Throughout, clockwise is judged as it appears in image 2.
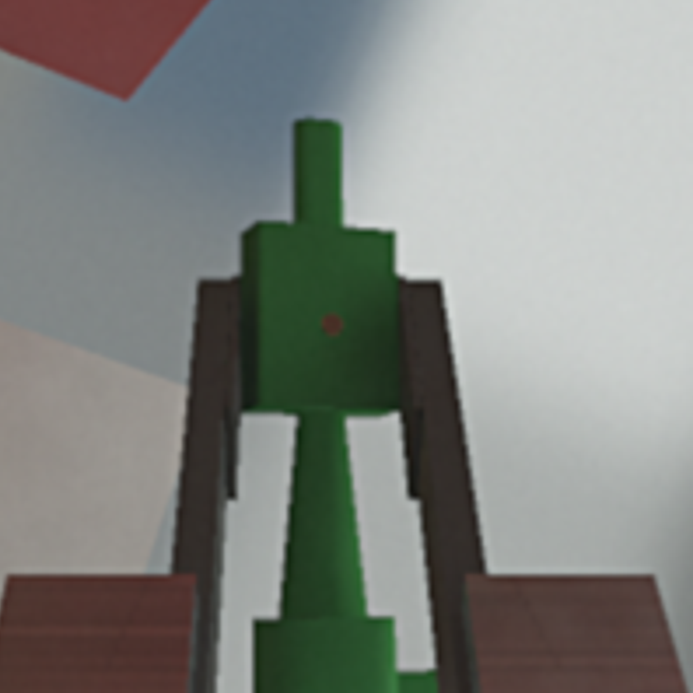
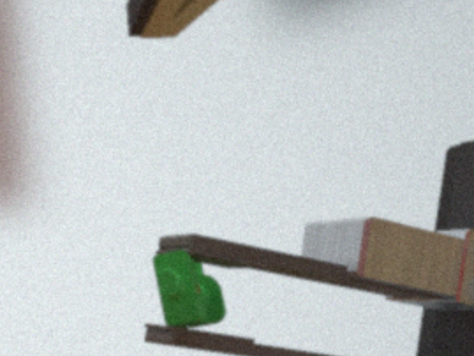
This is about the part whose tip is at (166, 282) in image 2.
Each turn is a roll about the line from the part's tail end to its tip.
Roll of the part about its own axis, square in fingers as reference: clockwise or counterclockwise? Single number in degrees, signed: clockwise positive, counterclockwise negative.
-18.9
